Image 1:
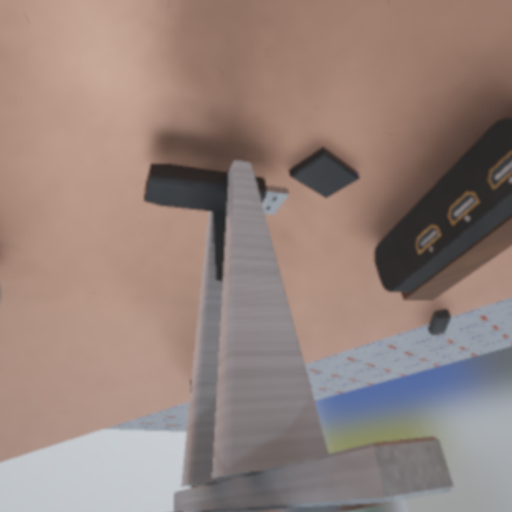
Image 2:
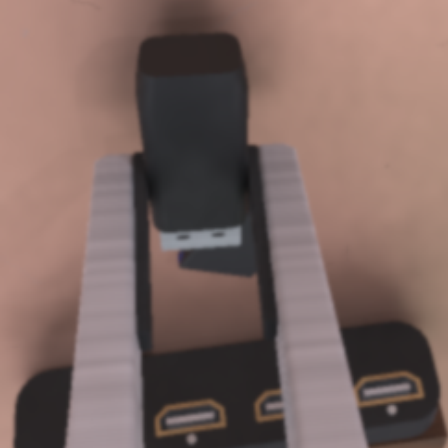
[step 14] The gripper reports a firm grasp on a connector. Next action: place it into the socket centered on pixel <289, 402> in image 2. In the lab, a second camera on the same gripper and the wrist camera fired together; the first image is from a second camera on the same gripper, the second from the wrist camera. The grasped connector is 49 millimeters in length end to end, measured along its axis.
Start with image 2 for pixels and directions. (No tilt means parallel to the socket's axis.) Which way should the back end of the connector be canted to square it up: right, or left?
It should be canted left.
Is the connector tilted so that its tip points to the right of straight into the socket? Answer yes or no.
no
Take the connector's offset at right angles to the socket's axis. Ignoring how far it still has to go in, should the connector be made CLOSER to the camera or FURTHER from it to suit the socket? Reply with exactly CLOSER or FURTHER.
CLOSER
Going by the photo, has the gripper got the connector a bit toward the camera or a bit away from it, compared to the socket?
A bit away from the camera, 7 mm.
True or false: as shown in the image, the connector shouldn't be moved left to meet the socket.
True
